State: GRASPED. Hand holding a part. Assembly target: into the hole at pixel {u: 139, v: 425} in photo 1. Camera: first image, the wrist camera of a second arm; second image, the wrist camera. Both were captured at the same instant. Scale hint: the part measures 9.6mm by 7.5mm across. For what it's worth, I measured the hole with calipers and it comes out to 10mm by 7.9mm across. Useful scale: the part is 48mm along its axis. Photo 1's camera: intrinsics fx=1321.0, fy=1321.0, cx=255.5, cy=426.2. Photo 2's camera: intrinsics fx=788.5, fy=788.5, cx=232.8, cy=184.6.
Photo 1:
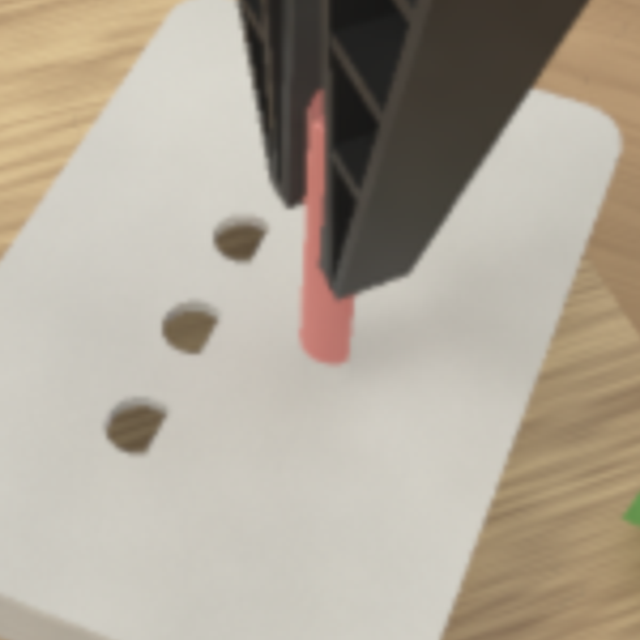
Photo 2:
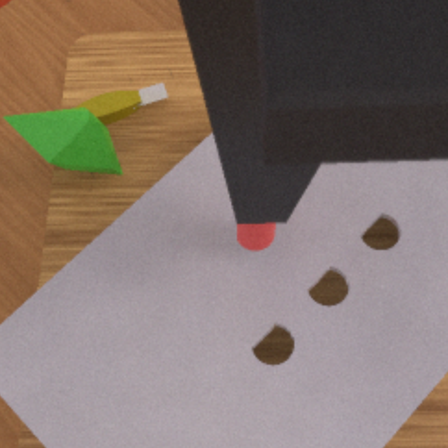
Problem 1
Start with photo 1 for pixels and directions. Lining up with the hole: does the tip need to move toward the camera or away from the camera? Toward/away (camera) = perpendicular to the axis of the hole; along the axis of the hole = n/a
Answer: Toward
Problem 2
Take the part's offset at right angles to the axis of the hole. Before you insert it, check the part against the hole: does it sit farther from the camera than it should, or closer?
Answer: Farther
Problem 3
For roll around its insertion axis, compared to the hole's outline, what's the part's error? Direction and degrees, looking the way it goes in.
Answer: Counterclockwise 16°
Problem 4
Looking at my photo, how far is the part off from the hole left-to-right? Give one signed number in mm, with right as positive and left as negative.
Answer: +27.7 mm
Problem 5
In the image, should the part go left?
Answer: Yes
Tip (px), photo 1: (331, 337)
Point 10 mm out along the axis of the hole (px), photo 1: (135, 386)
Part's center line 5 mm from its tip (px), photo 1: (333, 318)
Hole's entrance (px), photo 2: (380, 231)
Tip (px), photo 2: (255, 233)
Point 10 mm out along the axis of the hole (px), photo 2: (384, 214)
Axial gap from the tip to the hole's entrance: 4.5 mm
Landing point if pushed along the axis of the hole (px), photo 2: (255, 240)
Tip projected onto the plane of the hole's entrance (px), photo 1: (329, 355)
